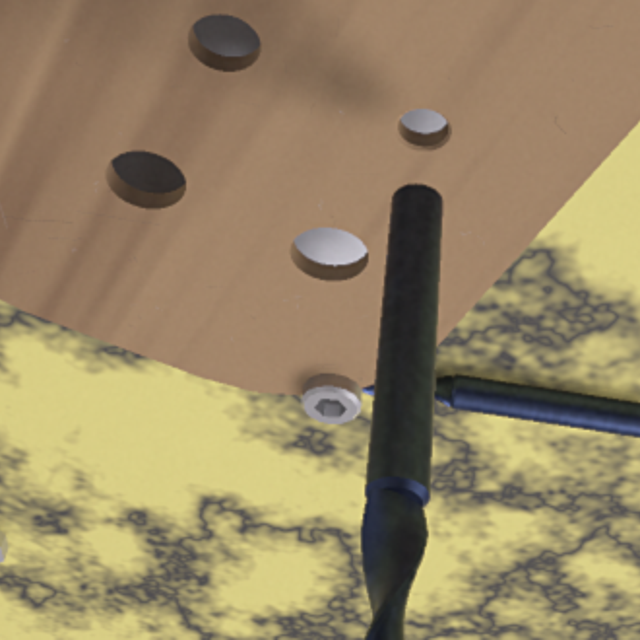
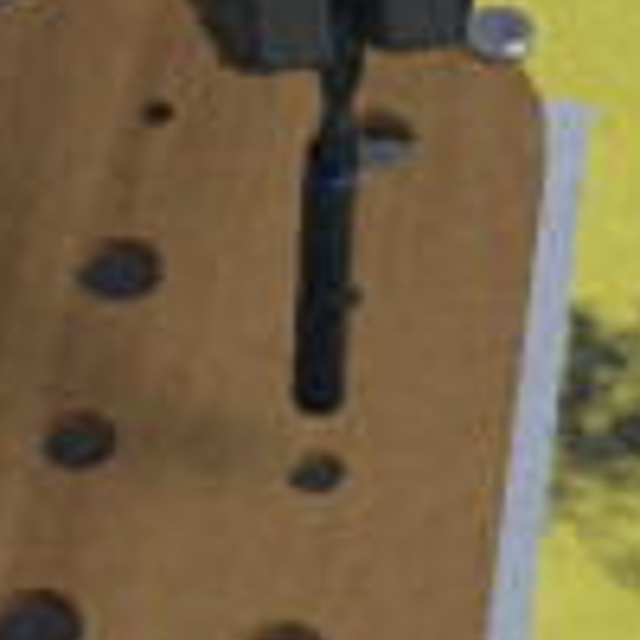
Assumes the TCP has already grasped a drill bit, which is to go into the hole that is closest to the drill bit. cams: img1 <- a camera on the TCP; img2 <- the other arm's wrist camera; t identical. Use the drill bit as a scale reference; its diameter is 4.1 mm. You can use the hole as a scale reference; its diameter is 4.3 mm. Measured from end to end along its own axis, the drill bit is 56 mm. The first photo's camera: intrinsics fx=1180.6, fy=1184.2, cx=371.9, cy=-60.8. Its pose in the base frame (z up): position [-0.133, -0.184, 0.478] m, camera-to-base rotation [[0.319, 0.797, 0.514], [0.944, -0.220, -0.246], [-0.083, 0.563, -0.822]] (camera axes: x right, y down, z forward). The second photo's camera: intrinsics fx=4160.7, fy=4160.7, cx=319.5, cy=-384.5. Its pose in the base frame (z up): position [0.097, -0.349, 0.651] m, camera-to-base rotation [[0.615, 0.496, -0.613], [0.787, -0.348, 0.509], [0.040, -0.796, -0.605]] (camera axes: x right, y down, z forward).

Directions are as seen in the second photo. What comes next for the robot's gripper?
It's lined up and straight, so slide it straight in.
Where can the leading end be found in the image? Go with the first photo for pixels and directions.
(417, 198)
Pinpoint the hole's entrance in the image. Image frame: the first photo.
(422, 130)
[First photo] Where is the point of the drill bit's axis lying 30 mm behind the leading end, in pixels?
(391, 580)
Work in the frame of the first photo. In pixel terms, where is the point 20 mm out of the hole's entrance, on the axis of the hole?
(409, 326)
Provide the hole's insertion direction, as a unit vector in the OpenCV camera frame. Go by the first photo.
[0.08, -0.56, 0.82]
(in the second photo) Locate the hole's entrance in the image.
(314, 470)
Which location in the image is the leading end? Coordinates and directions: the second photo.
(317, 400)
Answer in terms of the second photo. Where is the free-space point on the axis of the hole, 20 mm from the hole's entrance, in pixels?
(324, 289)
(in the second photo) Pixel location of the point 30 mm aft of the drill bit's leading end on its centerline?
(333, 115)
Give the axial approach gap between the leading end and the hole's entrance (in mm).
8 mm
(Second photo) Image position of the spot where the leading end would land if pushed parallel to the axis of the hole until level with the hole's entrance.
(313, 469)
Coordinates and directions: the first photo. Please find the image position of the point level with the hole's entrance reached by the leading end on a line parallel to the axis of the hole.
(422, 129)
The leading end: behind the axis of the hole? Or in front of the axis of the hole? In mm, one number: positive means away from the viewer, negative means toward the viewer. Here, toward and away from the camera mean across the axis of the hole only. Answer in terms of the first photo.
0
